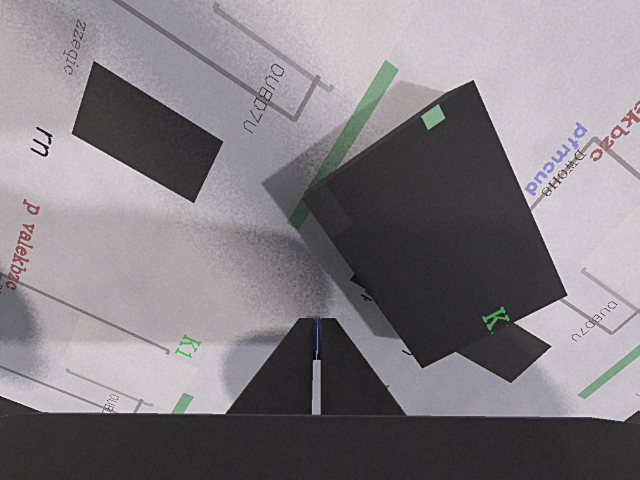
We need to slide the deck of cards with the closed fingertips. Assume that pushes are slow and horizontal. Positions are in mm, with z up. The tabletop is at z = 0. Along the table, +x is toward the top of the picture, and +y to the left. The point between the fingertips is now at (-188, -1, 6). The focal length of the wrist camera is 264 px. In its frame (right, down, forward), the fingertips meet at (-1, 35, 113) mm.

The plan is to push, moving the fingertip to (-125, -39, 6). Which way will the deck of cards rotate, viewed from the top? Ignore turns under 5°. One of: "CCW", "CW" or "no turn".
CW

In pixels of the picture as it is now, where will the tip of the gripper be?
(424, 168)

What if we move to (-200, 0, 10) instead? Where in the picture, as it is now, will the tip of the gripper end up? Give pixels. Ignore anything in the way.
(313, 350)

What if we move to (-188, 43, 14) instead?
(206, 334)
